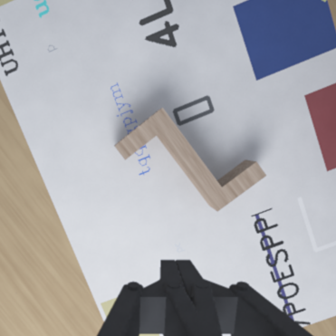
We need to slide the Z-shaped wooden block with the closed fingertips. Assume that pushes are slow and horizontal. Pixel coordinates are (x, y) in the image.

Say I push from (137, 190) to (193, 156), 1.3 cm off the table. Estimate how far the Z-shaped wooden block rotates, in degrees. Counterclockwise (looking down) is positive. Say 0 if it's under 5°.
0
